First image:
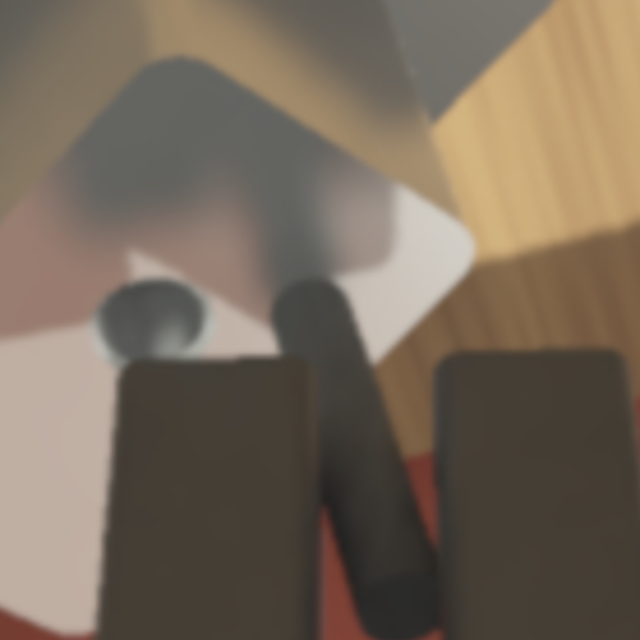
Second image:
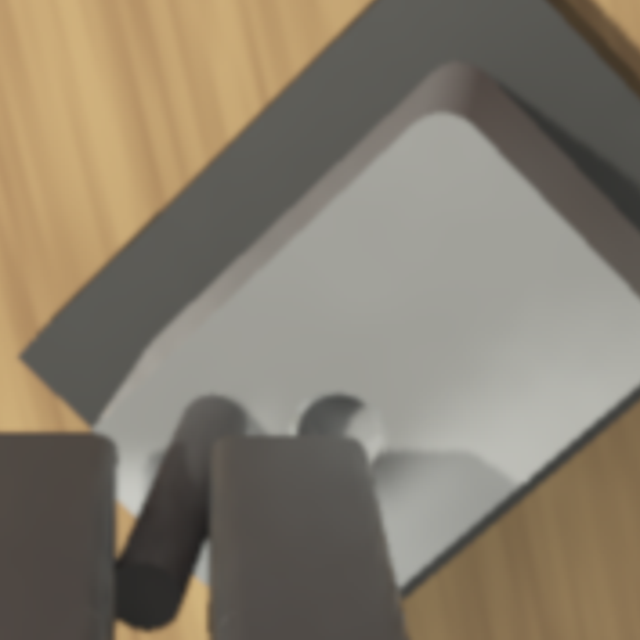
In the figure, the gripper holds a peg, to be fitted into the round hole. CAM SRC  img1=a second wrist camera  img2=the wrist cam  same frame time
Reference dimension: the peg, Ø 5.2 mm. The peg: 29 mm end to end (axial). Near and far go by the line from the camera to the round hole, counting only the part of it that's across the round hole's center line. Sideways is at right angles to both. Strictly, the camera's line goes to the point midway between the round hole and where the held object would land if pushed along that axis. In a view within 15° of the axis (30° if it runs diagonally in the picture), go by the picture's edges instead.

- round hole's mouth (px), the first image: (153, 326)
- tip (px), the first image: (311, 314)
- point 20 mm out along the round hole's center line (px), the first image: (201, 552)
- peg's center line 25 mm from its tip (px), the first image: (390, 567)
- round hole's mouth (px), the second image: (338, 436)
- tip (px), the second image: (214, 425)
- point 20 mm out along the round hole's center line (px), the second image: (308, 528)
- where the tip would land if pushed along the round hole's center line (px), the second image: (214, 423)
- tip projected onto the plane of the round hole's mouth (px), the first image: (310, 310)
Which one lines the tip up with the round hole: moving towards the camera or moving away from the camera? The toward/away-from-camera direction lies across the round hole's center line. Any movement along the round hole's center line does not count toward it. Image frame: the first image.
towards
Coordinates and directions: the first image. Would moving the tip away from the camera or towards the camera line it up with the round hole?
towards
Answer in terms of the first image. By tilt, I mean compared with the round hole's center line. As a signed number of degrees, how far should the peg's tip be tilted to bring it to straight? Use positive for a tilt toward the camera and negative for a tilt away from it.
+5°
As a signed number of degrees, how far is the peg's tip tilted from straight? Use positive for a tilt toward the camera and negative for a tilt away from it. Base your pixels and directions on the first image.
-5°
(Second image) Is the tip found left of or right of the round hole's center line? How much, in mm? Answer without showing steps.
left, 9 mm
